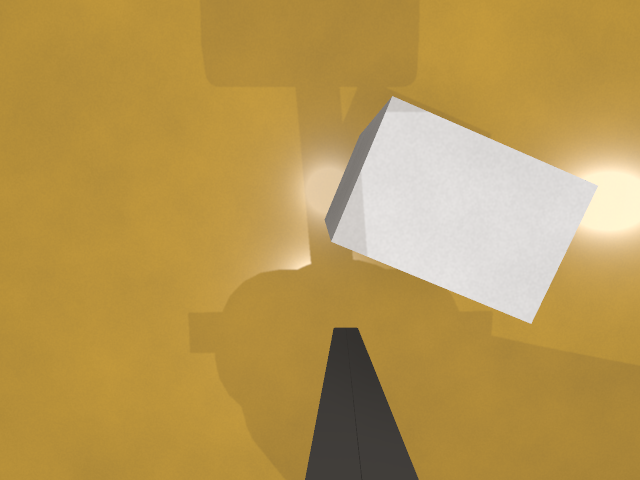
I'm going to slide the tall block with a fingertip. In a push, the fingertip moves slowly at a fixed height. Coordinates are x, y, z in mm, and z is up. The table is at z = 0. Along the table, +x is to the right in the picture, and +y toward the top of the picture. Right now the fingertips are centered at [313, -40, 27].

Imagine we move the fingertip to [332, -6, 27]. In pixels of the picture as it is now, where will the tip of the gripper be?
[403, 233]

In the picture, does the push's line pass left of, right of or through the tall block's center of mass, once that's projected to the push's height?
Through it

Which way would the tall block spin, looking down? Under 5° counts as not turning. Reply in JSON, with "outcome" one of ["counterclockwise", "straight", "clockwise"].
{"outcome": "straight"}

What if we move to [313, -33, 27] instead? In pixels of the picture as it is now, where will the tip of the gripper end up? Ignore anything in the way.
[345, 315]

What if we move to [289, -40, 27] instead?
[272, 336]

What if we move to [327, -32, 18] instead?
[384, 304]

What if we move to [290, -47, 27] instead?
[276, 354]

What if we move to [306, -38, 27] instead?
[322, 330]
